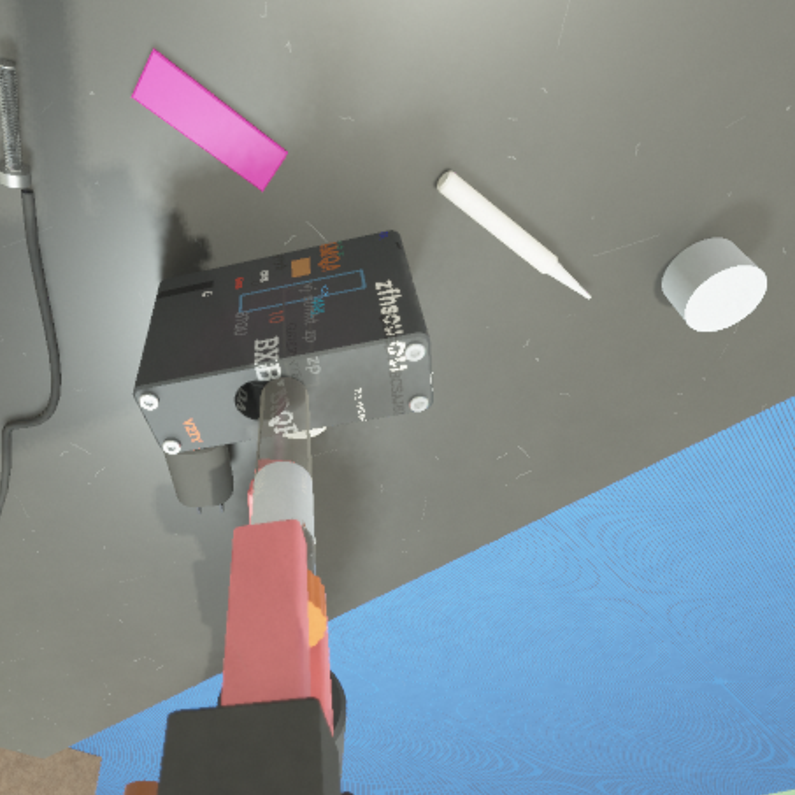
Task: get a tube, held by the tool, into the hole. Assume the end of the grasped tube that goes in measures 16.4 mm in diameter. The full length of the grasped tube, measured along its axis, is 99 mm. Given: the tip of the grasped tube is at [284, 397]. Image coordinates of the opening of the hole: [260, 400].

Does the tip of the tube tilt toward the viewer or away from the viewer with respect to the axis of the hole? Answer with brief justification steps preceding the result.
Tip at [284, 397]
50 mm back along its center line: [283, 487]
If it were straight, that would be at [286, 507]
The difference has a component of 18.8 px toward the viewer
At about 2.33 px/mm, that's 18.8 / 2.33 = 8.1 mm
Its tail end leans asin(8.1 / 50) = 9° that way, so its tip points away from the viewer
So: Away
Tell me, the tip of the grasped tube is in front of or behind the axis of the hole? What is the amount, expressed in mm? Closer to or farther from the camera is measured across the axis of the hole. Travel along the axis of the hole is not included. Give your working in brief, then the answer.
Tip at [284, 397], hole at [260, 400]
Gap along the axis ≈ 1.3 mm
Pushed straight in, it lands at [284, 394]
Its miss has a component of 6.5 px toward the viewer
Scale that way ≈ 2.27 px/mm
Offset = 6.5 / 2.27 = 2.9 mm
So: 2.9 mm in front
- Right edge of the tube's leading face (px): [306, 397]
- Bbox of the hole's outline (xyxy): [234, 379, 286, 420]
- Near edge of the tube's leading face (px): [285, 377]
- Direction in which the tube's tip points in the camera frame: [0.00, -0.63, 0.77]
